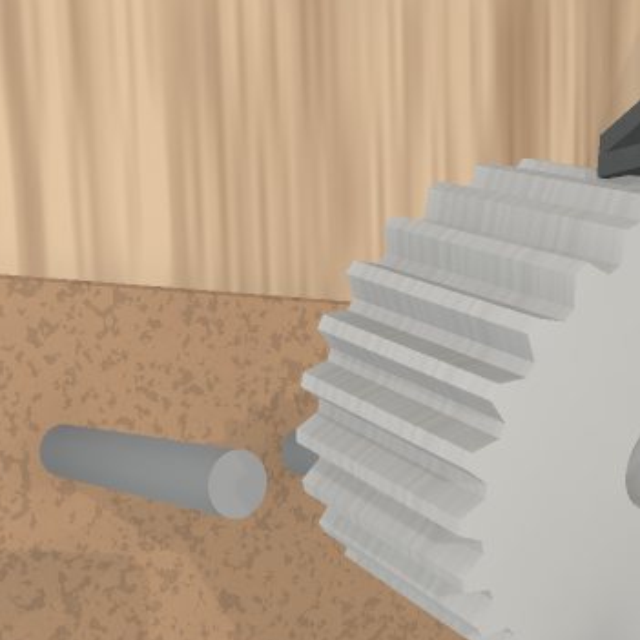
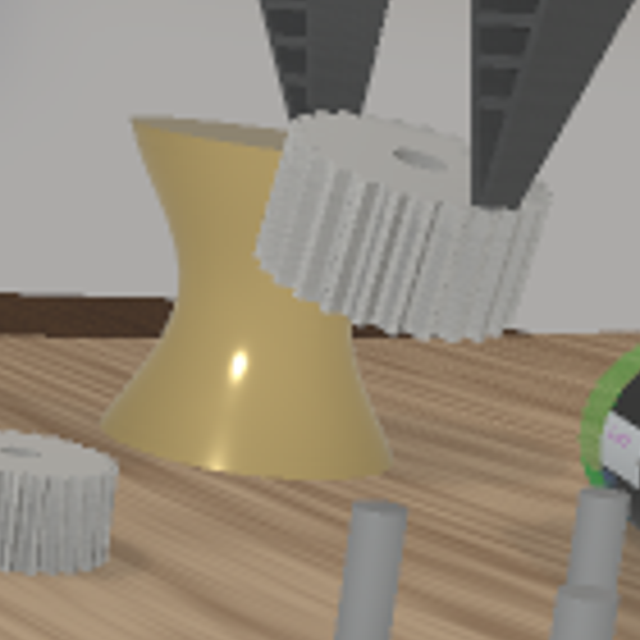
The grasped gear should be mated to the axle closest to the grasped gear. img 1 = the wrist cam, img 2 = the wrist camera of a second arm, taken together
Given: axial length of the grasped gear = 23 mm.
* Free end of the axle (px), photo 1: (237, 484)
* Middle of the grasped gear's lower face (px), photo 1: (481, 383)
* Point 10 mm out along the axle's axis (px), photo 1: (284, 493)
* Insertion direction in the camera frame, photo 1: [-0.45, -0.10, 0.89]
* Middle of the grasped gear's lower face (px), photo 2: (384, 284)
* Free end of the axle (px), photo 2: (380, 506)
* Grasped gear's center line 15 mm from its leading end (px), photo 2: (408, 203)
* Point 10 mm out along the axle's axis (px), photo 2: (388, 448)
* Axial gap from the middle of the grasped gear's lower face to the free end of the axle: 34.7 mm
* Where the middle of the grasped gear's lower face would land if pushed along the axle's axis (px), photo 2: (356, 484)
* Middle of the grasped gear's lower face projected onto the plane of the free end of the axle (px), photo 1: (279, 375)
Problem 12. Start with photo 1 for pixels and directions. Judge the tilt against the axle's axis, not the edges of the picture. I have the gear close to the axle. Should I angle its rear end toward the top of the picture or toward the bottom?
Top
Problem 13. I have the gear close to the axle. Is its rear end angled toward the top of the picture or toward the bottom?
Bottom
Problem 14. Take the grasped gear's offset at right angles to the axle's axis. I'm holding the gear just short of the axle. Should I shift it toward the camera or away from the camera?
I should shift it toward the camera.
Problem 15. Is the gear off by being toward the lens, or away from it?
Away from the lens, 4.4 mm.
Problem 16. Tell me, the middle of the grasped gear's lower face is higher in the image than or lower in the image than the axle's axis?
Higher
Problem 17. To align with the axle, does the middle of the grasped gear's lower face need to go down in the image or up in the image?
Down
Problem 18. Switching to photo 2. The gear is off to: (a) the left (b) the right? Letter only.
a
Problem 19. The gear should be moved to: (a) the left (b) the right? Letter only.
b
